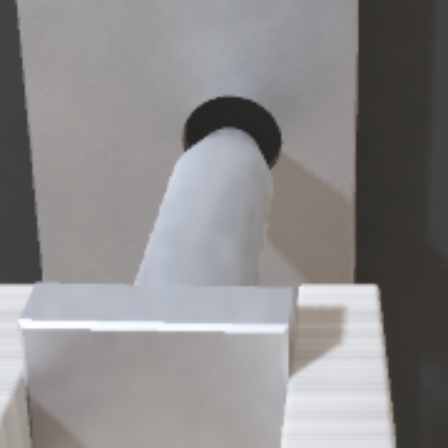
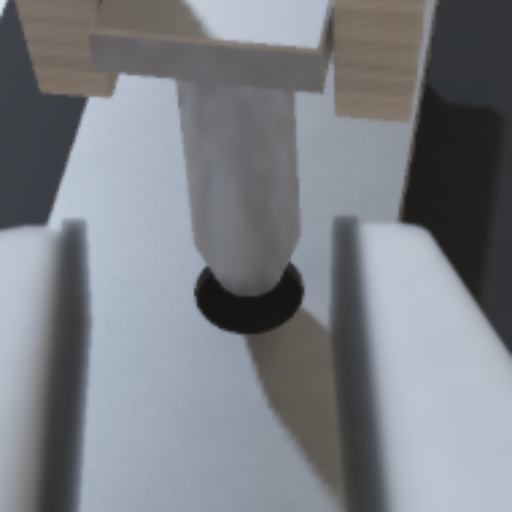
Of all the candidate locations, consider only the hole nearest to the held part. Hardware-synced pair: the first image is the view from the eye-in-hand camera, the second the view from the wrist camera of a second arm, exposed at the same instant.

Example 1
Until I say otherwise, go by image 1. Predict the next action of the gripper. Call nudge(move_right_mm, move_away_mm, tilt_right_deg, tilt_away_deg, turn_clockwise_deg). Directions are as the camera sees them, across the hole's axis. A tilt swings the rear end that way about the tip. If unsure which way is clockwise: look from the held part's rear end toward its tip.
nudge(-0.2, 0.1, 0, 0, 0)

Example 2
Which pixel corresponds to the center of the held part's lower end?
[230, 154]

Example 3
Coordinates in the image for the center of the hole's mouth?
[232, 140]

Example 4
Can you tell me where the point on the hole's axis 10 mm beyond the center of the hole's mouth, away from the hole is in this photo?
[223, 174]

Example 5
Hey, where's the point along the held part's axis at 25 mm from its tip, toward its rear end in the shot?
[205, 252]

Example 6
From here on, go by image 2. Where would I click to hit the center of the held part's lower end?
[249, 271]

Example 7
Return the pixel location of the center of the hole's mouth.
[249, 290]

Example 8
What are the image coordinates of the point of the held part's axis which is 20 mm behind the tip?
[242, 173]

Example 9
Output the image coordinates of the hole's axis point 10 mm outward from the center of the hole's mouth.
[245, 243]

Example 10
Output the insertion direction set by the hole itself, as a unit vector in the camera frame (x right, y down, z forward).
[0.05, 0.66, 0.75]

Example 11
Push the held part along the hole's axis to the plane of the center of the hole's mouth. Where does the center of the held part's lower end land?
[251, 290]

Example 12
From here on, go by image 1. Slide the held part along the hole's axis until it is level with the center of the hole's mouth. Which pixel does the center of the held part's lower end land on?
[233, 140]
